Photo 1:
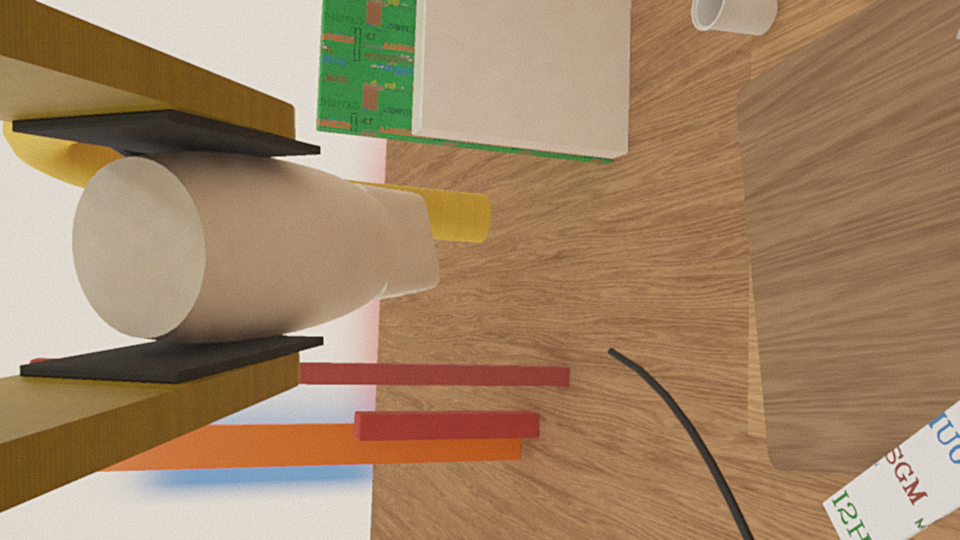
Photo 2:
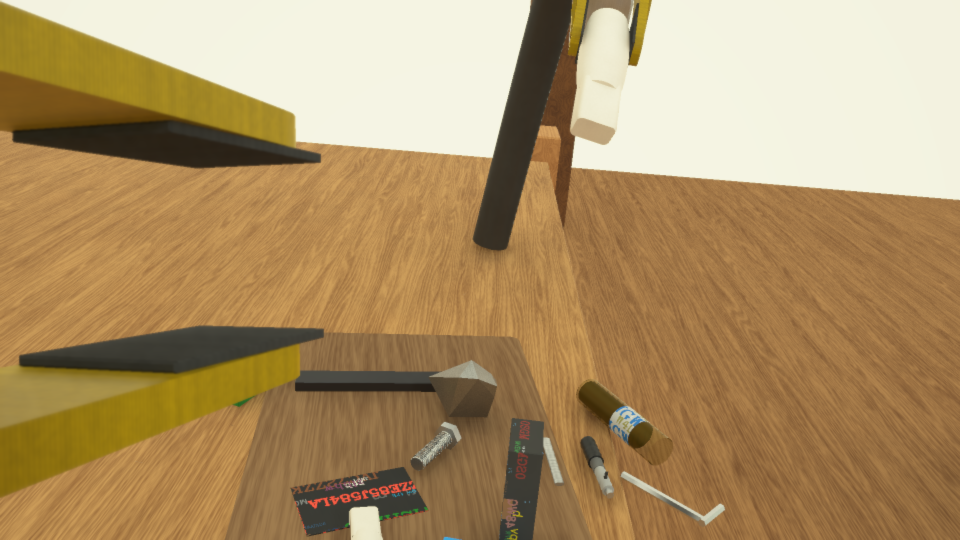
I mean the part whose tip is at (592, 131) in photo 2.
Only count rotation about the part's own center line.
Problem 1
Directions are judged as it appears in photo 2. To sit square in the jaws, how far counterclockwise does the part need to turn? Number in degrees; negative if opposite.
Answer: 12

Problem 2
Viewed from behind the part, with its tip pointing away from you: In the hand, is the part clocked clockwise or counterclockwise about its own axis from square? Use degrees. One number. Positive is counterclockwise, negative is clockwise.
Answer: 12

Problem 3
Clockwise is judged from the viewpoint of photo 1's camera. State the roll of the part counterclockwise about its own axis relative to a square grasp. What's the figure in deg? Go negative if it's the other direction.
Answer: 12

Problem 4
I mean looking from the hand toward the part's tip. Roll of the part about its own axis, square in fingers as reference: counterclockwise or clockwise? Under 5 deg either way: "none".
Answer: counterclockwise
